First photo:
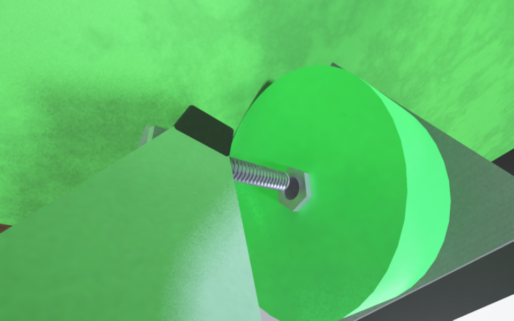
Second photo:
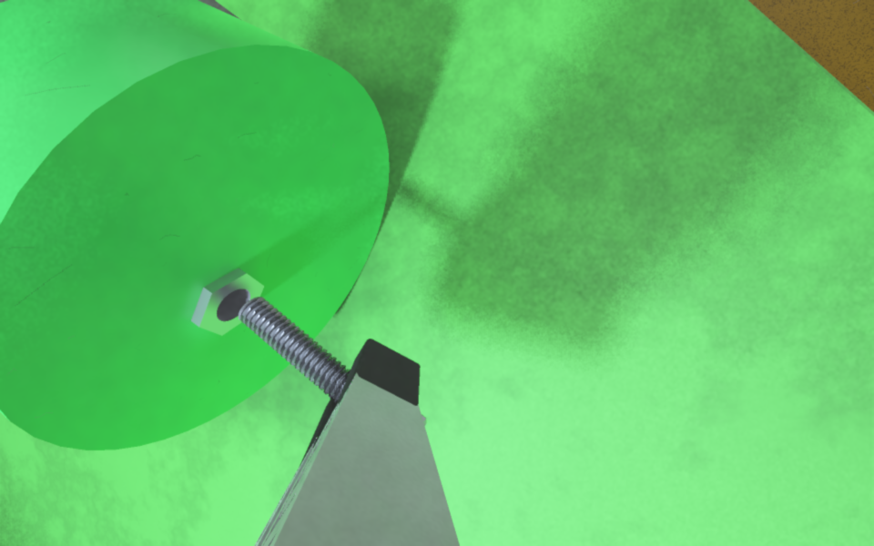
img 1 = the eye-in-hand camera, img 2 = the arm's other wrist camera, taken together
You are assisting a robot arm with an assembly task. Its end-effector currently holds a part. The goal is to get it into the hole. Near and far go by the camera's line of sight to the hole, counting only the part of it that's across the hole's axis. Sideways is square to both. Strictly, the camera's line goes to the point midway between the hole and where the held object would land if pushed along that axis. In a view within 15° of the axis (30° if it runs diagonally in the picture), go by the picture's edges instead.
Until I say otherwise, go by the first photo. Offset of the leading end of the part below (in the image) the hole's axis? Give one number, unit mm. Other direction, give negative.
-2.1
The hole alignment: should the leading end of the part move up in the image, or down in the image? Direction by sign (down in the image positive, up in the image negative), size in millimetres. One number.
2.1
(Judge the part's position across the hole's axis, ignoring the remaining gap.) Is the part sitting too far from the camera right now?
Yes
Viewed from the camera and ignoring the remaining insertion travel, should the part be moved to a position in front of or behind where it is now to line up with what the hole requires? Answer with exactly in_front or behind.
in_front
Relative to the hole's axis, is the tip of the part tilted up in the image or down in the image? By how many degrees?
down, 4°
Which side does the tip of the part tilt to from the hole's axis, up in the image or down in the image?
down
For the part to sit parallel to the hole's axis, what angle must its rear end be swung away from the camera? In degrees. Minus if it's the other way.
4
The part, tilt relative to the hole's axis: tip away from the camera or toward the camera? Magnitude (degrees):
away, 4°
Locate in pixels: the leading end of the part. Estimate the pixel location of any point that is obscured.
x=282, y=181
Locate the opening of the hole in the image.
x=290, y=188
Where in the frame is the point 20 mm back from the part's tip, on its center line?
x=243, y=171
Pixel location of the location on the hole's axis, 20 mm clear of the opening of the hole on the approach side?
x=248, y=182
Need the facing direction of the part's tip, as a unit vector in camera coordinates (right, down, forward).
[0.77, 0.23, 0.60]
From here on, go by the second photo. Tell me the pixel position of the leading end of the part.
x=251, y=308
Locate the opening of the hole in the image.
x=234, y=305
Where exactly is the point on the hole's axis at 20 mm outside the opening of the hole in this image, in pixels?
x=294, y=348
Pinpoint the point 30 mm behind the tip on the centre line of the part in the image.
x=338, y=381
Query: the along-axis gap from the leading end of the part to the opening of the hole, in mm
2.5 mm
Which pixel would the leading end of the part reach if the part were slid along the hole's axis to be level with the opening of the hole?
x=244, y=303
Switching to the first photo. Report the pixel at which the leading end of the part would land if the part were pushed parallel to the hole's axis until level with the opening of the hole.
x=287, y=182
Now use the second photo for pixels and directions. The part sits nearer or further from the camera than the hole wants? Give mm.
Further, 2.6 mm.
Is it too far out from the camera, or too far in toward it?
Too far out from the camera, 2.6 mm.
